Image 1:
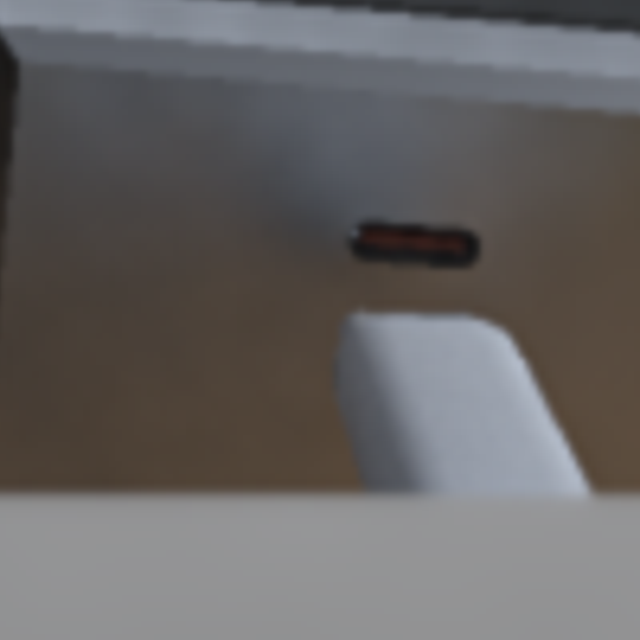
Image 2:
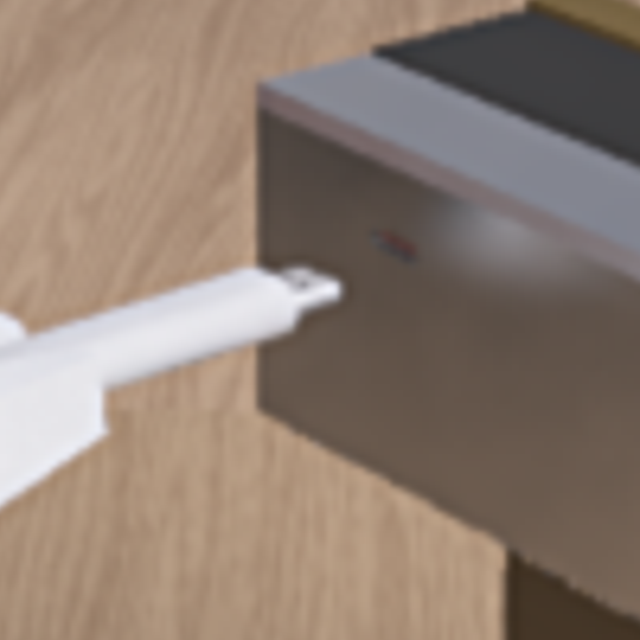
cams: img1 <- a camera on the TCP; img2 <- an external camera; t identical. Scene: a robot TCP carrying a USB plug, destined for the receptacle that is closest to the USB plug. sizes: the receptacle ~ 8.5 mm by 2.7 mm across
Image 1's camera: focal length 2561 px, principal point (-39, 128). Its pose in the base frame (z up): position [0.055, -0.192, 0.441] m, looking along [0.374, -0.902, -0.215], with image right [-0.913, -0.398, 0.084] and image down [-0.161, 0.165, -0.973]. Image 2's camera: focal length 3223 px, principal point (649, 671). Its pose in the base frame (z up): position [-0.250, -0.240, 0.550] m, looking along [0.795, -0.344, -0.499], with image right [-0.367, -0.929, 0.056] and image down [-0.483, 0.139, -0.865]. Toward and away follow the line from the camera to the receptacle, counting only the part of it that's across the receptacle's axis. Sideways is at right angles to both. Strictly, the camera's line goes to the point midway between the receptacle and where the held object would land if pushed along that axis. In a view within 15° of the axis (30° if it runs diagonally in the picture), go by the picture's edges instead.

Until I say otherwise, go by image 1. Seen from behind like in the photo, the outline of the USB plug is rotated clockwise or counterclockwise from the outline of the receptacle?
counterclockwise
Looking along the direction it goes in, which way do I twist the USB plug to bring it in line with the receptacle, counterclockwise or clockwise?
Twist it 5° clockwise.
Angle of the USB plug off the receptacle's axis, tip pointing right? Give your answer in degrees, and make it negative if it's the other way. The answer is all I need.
2
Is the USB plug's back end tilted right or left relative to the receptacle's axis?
Left
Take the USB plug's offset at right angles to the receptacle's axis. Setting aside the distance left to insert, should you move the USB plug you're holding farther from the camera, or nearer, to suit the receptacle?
Nearer
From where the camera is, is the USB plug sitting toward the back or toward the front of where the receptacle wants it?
back
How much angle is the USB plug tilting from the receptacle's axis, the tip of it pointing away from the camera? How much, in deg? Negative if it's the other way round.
0
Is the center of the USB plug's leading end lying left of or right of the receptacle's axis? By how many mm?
Left, 3.0 mm
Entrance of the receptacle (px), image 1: (415, 245)
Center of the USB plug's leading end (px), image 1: (409, 331)
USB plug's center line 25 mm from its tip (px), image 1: (472, 486)
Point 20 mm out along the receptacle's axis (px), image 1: (473, 338)
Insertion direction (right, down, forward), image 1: [0.01, -0.22, 0.98]
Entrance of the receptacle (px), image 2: (394, 245)
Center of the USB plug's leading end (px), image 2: (318, 283)
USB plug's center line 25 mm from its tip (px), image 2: (142, 340)
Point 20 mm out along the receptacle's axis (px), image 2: (260, 286)
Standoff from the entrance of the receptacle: 10.1 mm
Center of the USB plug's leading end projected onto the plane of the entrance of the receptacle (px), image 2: (384, 263)
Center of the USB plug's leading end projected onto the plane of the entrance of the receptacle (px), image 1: (383, 285)
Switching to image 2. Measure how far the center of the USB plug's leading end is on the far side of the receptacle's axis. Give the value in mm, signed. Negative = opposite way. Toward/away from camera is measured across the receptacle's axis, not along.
2.8
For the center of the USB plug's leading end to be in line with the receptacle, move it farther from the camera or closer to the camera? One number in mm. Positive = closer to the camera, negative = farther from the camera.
2.8
